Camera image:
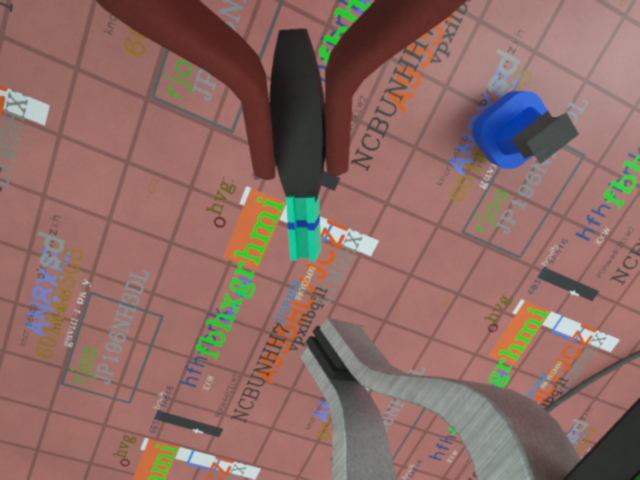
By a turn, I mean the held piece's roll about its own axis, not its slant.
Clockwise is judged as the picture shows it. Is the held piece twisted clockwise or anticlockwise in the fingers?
clockwise

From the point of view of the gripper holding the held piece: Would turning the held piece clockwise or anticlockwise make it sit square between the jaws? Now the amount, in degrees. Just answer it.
anticlockwise, 14°

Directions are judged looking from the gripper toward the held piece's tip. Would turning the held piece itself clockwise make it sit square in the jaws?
no
